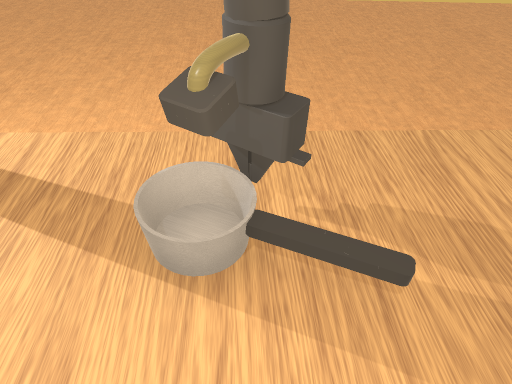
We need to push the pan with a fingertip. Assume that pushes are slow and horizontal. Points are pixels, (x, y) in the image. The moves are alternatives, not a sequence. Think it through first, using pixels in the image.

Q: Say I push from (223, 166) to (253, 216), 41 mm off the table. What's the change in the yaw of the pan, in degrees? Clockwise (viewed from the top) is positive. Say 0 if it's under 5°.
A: Center of mass: (210, 224)
Looking along the push, its line passes 35 mm left of the center of mass.
Pushing on the left turns it clockwise.
Answer: 44

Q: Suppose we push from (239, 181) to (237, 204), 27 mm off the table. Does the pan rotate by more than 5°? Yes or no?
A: Center of mass: (210, 224)
Looking along the push, its line passes 24 mm left of the center of mass.
Pushing on the left turns it clockwise.
Answer: Yes
